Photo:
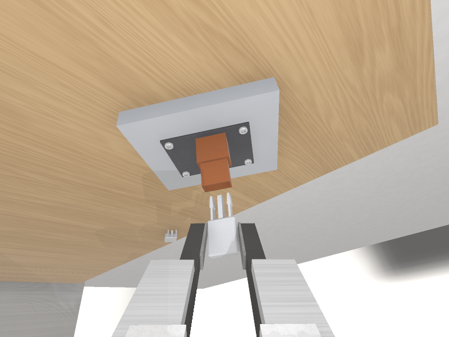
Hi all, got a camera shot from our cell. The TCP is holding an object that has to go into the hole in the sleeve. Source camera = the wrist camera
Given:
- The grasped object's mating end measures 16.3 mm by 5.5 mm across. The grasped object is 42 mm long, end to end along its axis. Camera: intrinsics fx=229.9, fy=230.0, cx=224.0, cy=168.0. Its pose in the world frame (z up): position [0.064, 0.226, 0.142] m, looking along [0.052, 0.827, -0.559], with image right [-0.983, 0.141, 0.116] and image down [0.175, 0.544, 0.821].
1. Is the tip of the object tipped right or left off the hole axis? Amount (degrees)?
Right, 3°
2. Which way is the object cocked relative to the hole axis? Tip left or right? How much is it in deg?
Right, 3°
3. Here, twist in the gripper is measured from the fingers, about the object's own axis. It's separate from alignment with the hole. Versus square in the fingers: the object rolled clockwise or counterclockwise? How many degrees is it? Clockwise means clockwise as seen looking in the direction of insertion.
Counterclockwise, 18°
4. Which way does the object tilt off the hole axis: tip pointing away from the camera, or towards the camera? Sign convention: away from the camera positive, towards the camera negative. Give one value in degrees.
0
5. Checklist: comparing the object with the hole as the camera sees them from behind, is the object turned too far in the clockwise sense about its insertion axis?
No
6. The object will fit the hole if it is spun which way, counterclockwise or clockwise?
clockwise
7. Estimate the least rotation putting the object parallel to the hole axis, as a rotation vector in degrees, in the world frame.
[0, -3, 0]
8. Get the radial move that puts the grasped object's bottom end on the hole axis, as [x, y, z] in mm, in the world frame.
[0.4, -9.4, 0.0]
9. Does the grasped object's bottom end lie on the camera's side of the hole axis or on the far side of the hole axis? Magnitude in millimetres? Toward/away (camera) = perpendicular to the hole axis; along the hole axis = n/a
Far side, 9.3 mm
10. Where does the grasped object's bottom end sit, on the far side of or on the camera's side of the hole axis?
Far side
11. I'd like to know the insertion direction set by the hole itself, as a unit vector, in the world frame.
[0.00, 0.00, -1.00]
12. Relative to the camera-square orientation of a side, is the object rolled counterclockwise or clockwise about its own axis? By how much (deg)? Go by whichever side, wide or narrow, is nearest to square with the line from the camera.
Counterclockwise, 17°
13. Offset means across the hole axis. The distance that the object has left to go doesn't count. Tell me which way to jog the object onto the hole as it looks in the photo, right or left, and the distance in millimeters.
Left, 1.4 millimeters
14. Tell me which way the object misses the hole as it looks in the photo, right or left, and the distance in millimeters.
Right, 1.4 millimeters
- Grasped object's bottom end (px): (220, 196)
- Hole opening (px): (217, 186)
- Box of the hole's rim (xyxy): [204, 182, 230, 191]
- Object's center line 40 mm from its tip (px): (224, 251)
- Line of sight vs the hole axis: 60°
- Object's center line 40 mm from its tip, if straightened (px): (226, 251)
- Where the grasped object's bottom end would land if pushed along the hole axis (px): (219, 192)
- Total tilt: 3°
